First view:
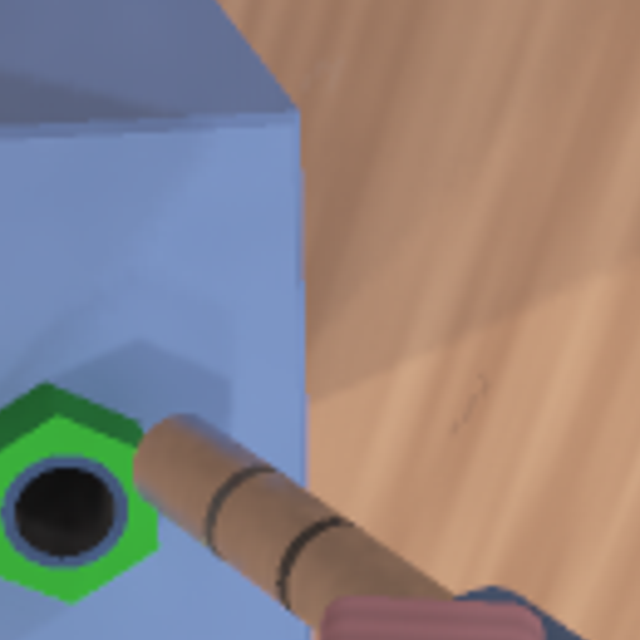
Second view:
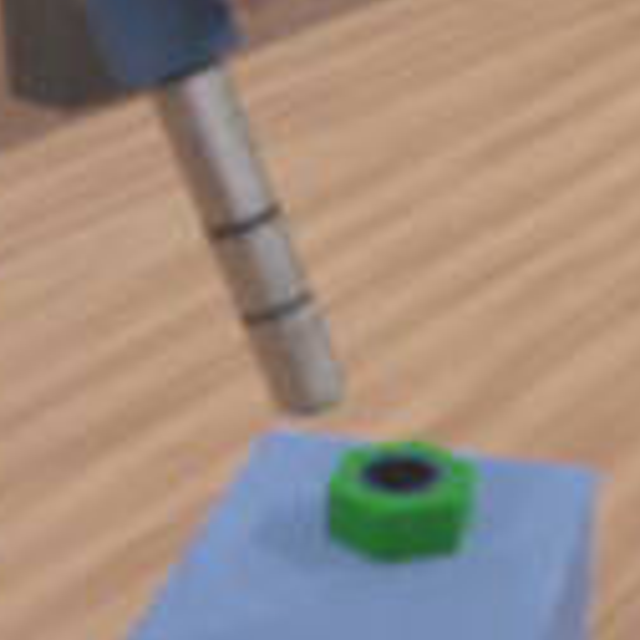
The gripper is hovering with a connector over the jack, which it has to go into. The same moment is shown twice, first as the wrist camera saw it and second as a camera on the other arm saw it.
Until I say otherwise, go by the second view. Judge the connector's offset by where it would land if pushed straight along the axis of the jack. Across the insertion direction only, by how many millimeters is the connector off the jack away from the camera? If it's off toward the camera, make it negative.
-7 mm
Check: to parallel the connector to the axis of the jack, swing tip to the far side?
yes
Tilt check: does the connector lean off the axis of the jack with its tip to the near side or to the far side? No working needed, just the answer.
near side
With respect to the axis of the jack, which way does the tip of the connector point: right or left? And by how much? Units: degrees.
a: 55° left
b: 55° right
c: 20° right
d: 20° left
c
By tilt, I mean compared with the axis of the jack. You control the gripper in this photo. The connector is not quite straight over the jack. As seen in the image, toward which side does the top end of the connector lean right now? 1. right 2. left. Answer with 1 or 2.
2
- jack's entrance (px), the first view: [65, 512]
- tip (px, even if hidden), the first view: [168, 455]
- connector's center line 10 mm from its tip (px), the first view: [259, 521]
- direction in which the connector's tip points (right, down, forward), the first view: [-0.66, -0.49, 0.57]
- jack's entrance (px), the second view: [399, 474]
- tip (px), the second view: [315, 407]
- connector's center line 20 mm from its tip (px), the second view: [227, 183]
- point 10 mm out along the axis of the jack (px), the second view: [400, 374]
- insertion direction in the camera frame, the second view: [-0.03, 0.87, 0.49]
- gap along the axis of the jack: 10 mm
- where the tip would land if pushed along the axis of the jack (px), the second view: [317, 511]
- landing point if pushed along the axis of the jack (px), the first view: [138, 389]
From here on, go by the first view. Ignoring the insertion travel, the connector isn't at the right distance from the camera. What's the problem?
It's too close to the camera.
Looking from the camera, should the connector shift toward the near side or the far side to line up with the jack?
Far side
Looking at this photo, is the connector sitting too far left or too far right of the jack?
It's sitting too far right.
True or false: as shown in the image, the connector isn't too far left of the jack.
True
